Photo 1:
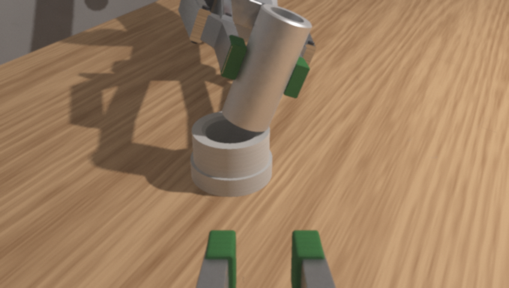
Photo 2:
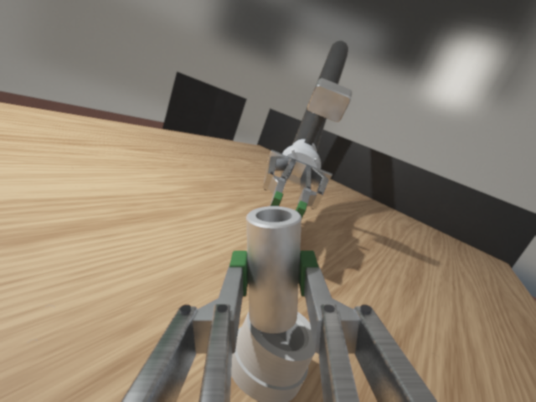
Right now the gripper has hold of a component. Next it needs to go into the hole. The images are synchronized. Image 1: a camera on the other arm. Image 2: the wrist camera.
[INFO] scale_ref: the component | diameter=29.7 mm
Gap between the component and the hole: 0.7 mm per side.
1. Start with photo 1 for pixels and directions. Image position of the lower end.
(245, 118)
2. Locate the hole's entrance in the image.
(230, 128)
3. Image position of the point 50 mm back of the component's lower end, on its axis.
(276, 41)
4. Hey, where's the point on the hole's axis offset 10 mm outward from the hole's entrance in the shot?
(230, 113)
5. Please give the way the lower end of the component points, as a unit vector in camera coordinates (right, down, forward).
[-0.35, 0.83, 0.43]
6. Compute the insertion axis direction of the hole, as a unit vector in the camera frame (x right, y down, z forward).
[-0.01, 0.86, 0.52]
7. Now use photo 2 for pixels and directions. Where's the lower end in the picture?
(273, 315)
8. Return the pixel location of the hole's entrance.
(282, 327)
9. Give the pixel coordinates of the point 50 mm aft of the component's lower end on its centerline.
(273, 241)
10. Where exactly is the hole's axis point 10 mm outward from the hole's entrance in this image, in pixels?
(288, 315)
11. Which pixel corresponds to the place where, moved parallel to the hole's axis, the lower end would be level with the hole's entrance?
(269, 323)
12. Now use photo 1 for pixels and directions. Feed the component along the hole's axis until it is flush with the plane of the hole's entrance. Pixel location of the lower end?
(245, 128)
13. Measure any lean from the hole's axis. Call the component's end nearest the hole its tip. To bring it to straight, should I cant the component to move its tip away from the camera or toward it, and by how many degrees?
Tip away from the camera, 2.9°
